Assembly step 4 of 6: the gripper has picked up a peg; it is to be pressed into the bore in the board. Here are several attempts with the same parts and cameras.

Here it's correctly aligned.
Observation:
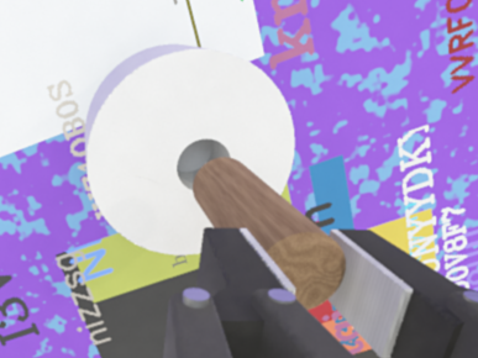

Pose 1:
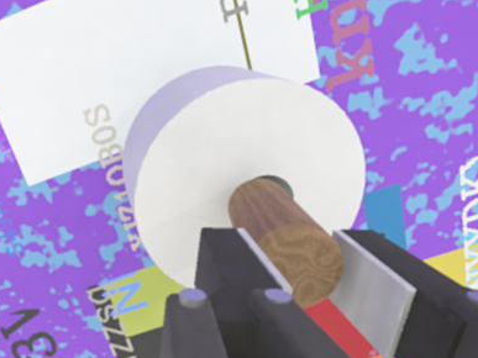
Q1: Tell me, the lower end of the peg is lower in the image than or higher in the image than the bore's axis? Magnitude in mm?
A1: higher, 0.2 mm
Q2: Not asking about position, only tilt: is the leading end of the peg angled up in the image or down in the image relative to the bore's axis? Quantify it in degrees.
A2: down, 7°
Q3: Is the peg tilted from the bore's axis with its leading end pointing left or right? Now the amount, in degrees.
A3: right, 12°
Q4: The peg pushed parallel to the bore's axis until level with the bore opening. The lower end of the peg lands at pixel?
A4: [254, 203]

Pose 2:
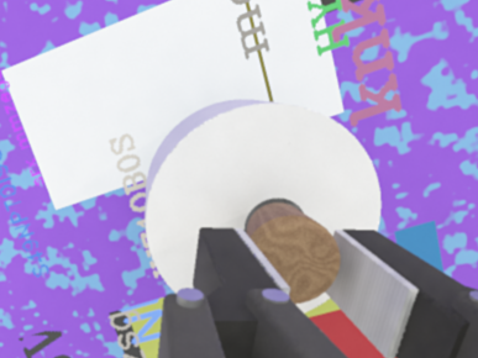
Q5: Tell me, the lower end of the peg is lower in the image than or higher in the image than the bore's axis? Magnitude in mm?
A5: lower, 0.5 mm
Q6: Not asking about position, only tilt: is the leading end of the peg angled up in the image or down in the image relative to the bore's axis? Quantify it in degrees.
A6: down, 10°
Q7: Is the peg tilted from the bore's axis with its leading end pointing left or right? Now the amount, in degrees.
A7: right, 12°
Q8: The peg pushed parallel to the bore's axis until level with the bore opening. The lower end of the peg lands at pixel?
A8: [274, 228]
